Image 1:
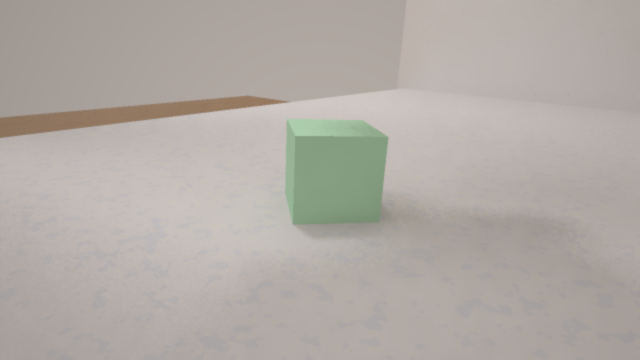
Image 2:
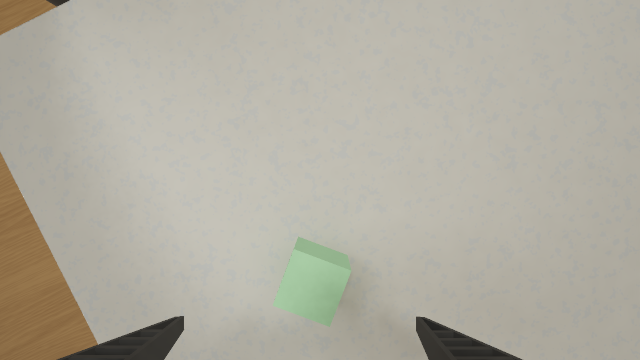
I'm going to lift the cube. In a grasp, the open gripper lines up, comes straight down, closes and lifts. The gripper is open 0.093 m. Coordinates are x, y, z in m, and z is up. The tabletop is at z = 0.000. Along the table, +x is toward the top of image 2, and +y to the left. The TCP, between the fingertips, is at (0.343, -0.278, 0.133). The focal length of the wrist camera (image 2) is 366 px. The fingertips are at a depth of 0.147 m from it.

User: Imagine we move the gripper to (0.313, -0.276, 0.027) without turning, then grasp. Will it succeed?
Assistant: Yes.
